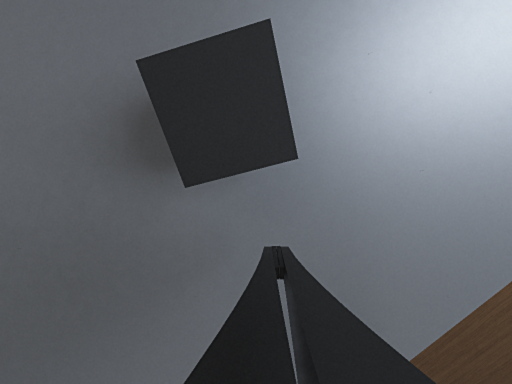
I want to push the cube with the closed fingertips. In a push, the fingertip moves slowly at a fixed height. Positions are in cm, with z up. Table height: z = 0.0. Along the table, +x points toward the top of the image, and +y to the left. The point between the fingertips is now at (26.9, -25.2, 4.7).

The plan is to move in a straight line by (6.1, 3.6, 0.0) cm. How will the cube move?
It slides, and turns clockwise by about 25° (seen from above).

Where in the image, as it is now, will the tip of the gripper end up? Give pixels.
(197, 132)

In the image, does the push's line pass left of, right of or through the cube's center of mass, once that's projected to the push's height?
Left of it

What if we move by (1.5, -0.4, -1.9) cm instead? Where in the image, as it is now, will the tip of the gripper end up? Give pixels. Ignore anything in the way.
(281, 211)
